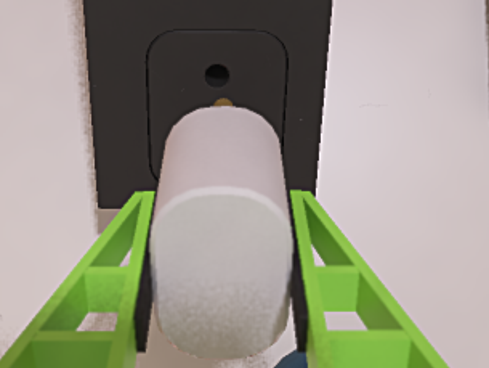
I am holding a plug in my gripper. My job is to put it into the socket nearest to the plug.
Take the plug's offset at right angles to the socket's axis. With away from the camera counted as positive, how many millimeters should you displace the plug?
-3.0 mm
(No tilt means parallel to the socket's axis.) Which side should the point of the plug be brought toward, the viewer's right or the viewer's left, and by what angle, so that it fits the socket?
The viewer's left, 2°
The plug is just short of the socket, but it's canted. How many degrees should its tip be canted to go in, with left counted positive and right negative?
+2°
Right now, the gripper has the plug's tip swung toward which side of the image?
Right
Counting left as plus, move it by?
1.3 mm
